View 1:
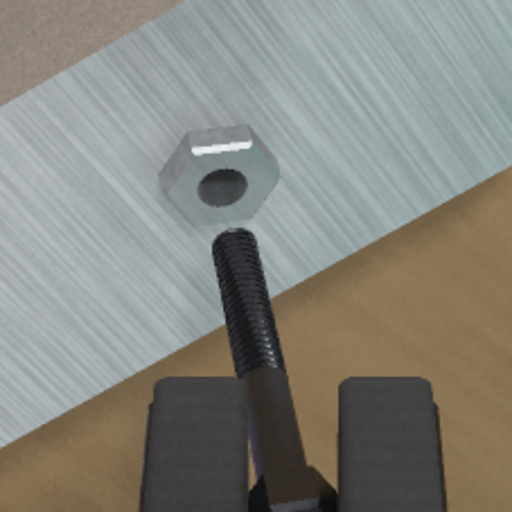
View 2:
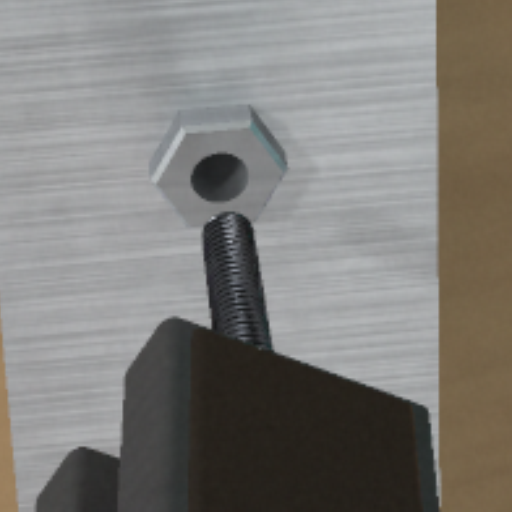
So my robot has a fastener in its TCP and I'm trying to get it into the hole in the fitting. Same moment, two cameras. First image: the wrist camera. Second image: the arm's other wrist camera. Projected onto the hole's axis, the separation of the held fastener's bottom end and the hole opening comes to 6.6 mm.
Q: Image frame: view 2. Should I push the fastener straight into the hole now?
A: Yes. It's lined up and straight, so slide it straight in.
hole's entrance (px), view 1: (222, 187)
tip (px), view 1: (233, 243)
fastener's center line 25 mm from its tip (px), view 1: (288, 503)
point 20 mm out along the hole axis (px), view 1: (261, 372)
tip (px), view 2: (227, 232)
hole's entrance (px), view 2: (219, 177)
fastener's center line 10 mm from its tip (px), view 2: (240, 324)
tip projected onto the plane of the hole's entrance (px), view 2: (219, 178)
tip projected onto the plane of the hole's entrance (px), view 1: (222, 187)
